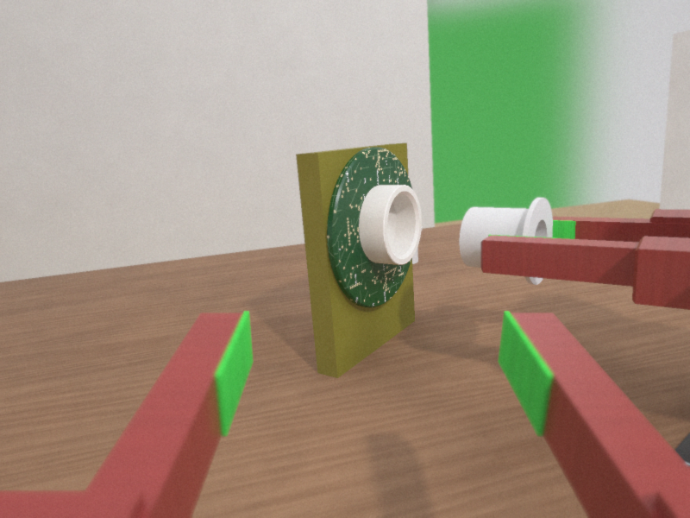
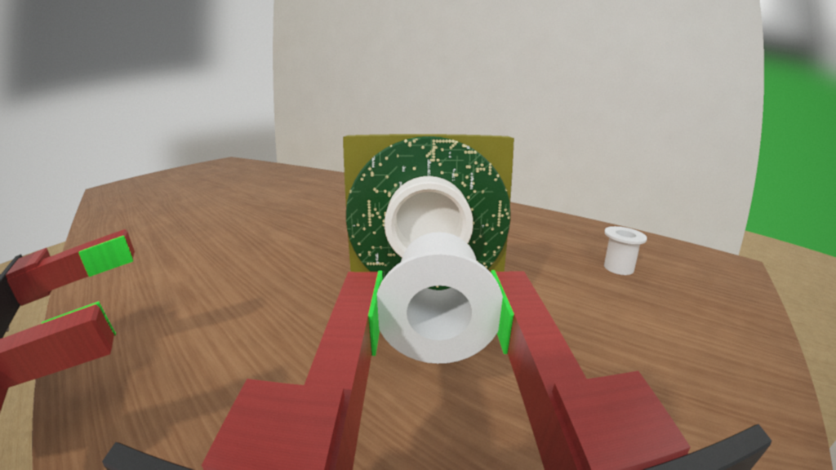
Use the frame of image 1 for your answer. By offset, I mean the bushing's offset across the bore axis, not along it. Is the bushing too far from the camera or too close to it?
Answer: Too far from the camera, by 3.6 mm.
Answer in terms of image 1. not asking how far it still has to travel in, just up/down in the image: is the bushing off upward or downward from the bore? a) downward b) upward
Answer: a
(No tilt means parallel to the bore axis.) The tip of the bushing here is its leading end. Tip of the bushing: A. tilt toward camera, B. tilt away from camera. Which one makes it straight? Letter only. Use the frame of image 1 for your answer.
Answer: A
